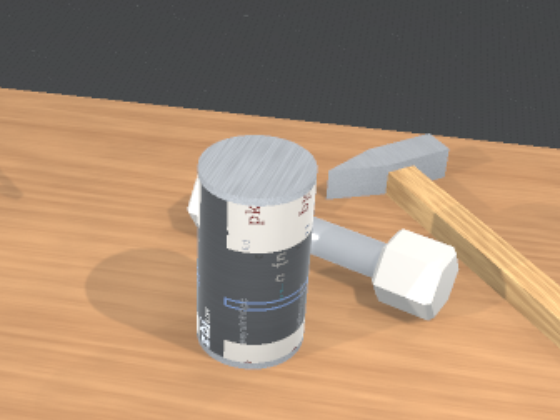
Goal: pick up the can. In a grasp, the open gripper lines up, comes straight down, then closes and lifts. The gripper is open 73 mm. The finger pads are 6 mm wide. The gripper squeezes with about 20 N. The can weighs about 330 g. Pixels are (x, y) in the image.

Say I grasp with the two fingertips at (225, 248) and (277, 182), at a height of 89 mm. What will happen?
It's held firmly, and lifts cleanly.
